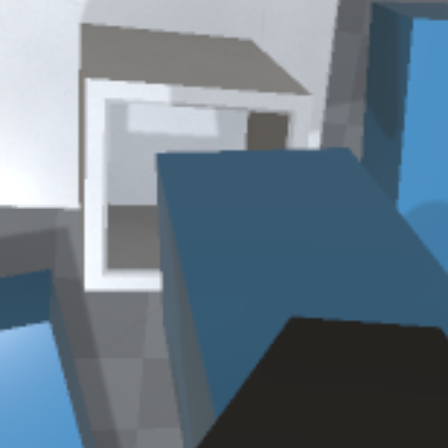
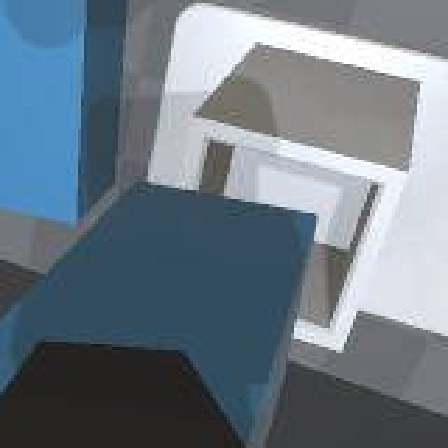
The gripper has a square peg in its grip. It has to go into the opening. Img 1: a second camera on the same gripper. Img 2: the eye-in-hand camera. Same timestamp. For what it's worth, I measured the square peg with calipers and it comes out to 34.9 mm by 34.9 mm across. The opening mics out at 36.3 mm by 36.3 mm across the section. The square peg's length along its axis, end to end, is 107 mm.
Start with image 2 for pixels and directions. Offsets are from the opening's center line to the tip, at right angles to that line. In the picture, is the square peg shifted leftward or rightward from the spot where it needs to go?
It's shifted leftward.

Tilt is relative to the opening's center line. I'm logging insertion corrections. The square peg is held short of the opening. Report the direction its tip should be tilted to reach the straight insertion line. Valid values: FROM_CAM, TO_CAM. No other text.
TO_CAM

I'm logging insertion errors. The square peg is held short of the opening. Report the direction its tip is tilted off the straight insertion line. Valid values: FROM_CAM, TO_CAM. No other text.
FROM_CAM

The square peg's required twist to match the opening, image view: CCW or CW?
CW
